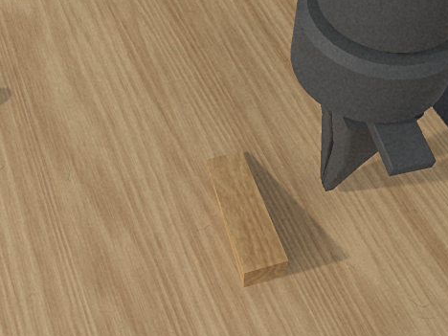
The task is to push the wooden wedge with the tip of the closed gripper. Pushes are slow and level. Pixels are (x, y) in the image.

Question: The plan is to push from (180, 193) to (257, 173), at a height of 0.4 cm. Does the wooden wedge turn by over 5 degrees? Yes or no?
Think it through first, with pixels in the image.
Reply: In the image, it goes mostly right.
The center of mass is at (248, 226).
The push's line passes above the center of mass.
Pushing right, above the center of mass, turns it clockwise.
Answer: Yes
